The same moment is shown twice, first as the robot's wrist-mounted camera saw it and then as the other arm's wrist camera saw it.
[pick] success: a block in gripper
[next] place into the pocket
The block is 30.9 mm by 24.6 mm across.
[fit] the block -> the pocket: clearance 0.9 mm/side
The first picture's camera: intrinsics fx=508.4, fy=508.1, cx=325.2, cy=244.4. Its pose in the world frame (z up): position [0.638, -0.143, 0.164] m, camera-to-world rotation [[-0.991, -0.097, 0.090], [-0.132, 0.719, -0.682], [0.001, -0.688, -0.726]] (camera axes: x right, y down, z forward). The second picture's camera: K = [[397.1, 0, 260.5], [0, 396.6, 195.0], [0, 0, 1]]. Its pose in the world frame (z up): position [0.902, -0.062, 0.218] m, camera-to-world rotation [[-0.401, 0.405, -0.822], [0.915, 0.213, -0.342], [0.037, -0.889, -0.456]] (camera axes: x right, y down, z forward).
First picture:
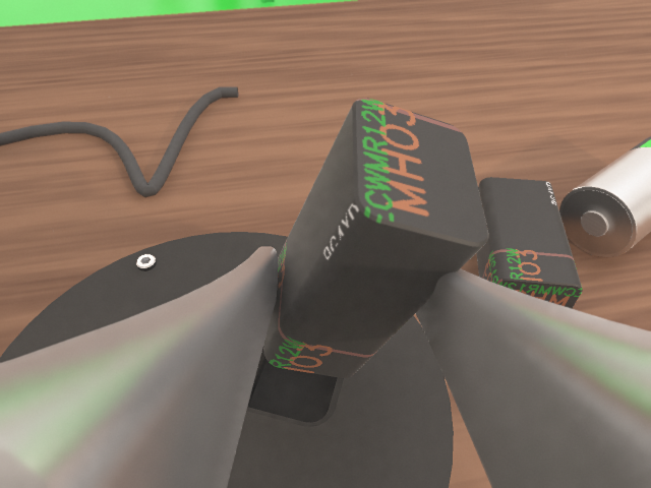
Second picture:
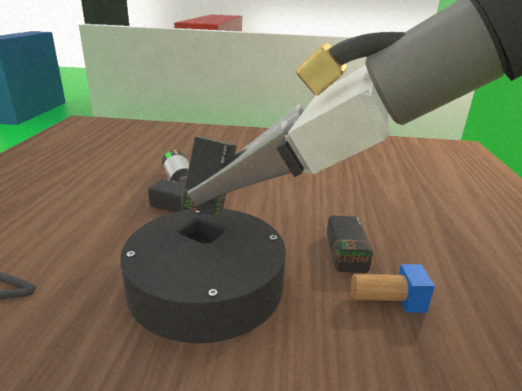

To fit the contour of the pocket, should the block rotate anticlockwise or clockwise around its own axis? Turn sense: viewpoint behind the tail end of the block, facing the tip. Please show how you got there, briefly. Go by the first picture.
Across its tip, its midline runs from (269, 309) to (354, 326)
Matched to the pocket, that would run from (271, 299) to (353, 336)
So it's rolled about 15° anticlockwise
=> Clockwise
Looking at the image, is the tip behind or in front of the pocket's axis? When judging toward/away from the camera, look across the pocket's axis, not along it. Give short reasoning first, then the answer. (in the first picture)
The first picture: tip at (312, 318), pocket at (294, 358)
The second picture: tip at (202, 208), pocket at (201, 230)
Let g be the gap along the axis, d the offset away from the first picture's camera, and s the offset to the right in the first picture
s ≈ 5.7 mm
In the first picture it looks 9.8 mm out along the axis: 0.52 g + 0.86 d - 0.03 s = 9.8
In the second picture it looks 18.0 mm out along the axis: 0.85 g + 0.18 d + 0.5 s = 18.0
Solving: g = 17.6 mm, d = 0.9 mm
=> Behind
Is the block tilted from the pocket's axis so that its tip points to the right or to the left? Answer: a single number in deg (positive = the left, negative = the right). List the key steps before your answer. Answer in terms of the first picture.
Tip at (312, 318)
50 mm back along its center line: (398, 195)
If it were straight, that would be at (308, 165)
The difference has a component of 86.8 px to the right
At about 5.26 px/mm, that's 86.8 / 5.26 = 16.5 mm
Its tail end leans asin(16.5 / 50) = 19° that way, so its tip points to the left
=> 19
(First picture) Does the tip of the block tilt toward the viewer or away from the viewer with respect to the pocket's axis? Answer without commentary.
Away
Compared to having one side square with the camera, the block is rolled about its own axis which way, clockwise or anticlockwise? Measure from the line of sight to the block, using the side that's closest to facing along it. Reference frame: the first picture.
Anticlockwise
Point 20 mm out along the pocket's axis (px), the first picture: (290, 317)
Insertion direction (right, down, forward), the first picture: [0.00, 0.69, 0.73]
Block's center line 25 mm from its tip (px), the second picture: (208, 179)
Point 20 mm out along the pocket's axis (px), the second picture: (200, 209)
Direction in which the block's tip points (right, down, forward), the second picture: [-0.22, 0.96, 0.16]
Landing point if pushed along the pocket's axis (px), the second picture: (202, 226)
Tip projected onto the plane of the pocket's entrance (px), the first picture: (313, 354)
